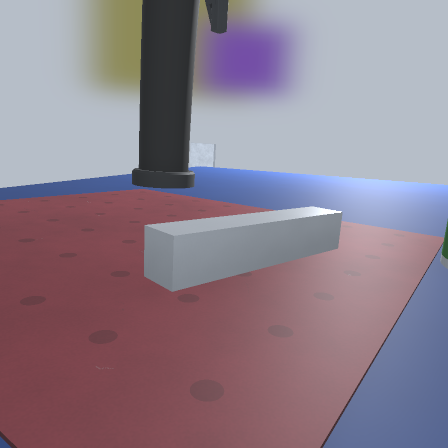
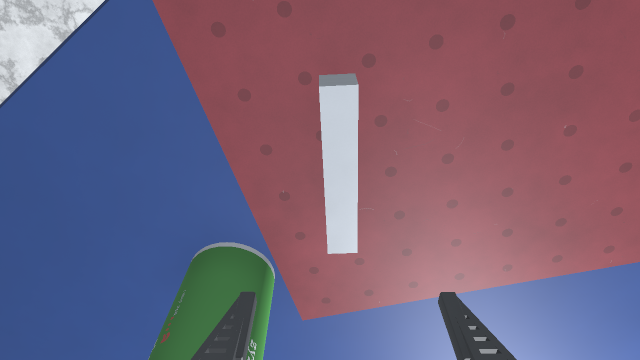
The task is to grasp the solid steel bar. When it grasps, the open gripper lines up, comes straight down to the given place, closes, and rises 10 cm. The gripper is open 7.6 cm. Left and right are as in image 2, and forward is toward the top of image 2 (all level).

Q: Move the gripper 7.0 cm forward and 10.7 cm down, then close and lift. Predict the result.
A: The fingers miss it, and close on air.
